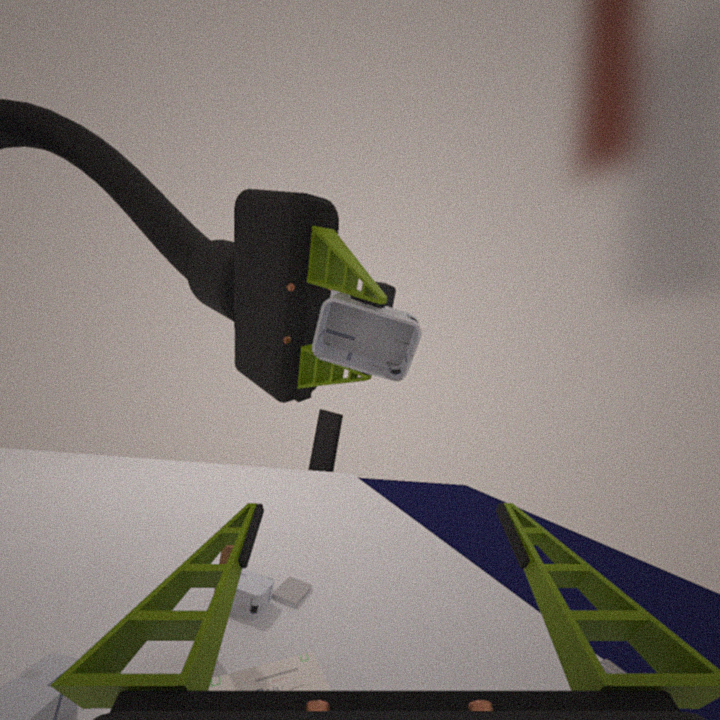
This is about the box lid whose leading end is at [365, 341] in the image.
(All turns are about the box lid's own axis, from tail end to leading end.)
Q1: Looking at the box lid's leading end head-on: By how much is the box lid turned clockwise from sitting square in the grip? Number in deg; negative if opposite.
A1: 6
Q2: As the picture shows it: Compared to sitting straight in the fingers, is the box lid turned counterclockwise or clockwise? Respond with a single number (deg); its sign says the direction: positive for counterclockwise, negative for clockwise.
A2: -6
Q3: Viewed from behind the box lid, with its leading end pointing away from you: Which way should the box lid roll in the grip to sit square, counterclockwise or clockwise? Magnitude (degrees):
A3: clockwise, 6°
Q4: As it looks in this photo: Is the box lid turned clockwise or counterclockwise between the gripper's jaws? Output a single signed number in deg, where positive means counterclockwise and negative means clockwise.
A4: -6
